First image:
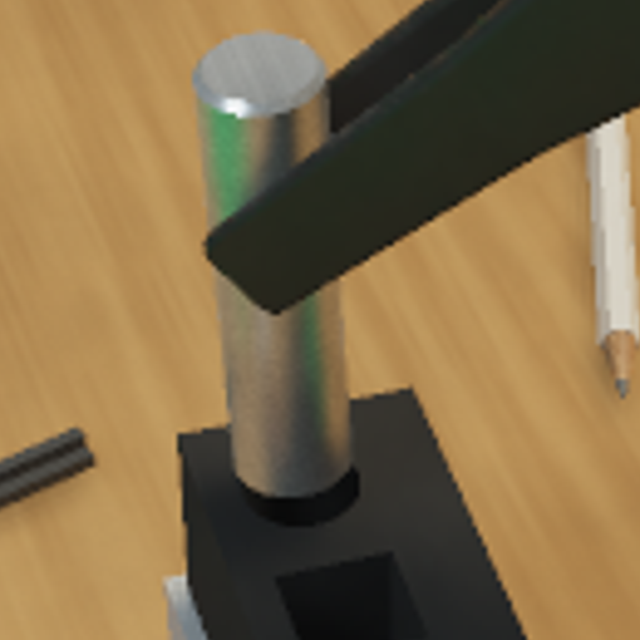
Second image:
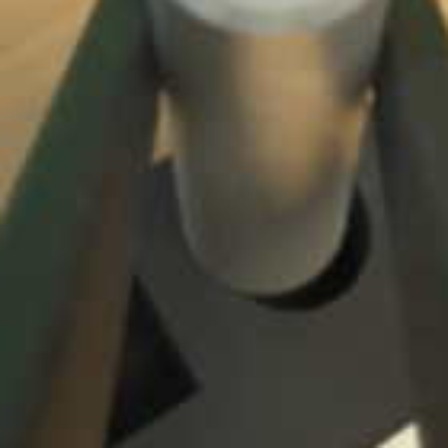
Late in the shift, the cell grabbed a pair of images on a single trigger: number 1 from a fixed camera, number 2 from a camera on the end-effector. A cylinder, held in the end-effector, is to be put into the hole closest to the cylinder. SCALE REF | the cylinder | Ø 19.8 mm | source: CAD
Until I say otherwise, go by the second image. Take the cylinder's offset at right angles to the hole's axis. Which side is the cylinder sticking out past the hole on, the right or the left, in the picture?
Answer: left
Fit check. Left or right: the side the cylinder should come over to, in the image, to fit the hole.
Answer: Right
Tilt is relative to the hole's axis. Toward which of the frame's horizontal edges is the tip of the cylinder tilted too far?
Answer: Toward the bottom edge
